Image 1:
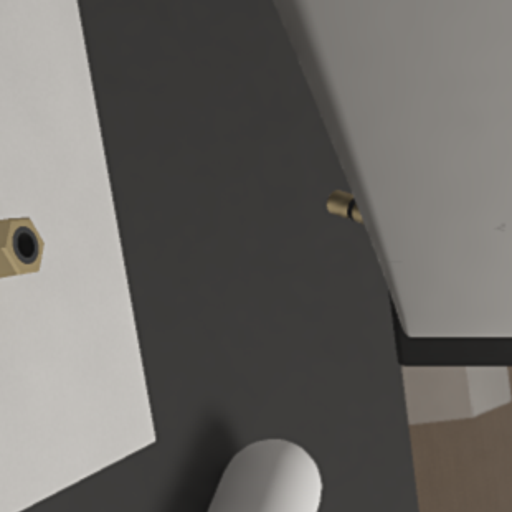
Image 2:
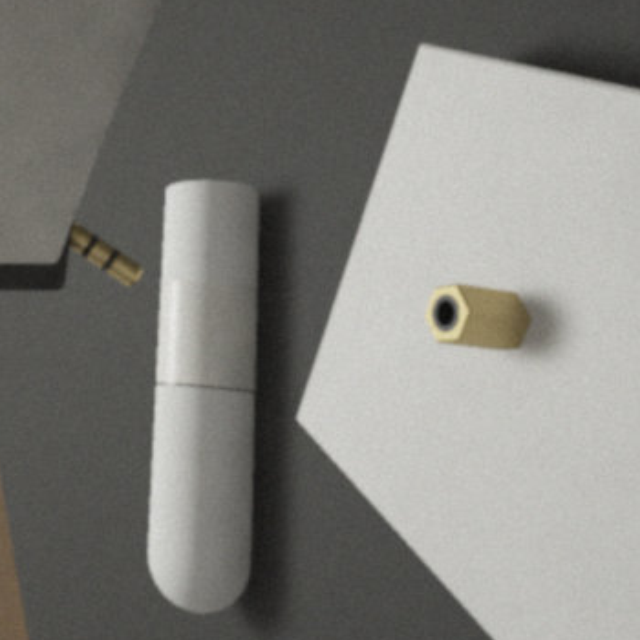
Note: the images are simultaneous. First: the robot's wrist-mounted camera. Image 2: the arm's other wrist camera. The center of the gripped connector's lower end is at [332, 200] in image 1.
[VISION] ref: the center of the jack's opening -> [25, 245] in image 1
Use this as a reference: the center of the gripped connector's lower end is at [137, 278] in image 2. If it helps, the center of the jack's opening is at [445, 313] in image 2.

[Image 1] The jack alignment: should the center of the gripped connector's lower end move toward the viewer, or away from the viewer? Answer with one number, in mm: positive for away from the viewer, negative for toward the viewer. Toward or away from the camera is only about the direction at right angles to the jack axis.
-1.5
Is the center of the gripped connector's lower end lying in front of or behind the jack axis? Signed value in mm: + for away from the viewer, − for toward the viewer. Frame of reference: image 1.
1.5
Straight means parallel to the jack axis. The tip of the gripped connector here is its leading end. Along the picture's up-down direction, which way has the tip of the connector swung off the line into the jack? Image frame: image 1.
Upward
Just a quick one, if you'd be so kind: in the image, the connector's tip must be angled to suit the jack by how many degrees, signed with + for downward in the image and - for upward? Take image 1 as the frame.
+21°
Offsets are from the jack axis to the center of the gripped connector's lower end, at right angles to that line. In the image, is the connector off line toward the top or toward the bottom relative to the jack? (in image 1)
Toward the bottom
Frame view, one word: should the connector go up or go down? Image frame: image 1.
up
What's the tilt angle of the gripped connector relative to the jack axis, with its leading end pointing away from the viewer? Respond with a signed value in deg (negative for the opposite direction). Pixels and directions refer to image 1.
22
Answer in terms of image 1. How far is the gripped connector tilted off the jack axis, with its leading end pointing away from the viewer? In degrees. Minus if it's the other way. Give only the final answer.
22
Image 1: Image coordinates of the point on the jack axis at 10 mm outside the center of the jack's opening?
[82, 235]
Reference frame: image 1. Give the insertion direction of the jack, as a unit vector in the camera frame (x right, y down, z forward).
[-0.97, 0.15, 0.21]
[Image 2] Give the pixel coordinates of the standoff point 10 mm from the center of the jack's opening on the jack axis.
[388, 305]
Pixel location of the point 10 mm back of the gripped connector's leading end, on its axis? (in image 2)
[79, 238]
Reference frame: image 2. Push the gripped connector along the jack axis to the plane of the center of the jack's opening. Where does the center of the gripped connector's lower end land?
[437, 318]
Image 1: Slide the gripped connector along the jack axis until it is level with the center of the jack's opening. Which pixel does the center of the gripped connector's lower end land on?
[33, 252]
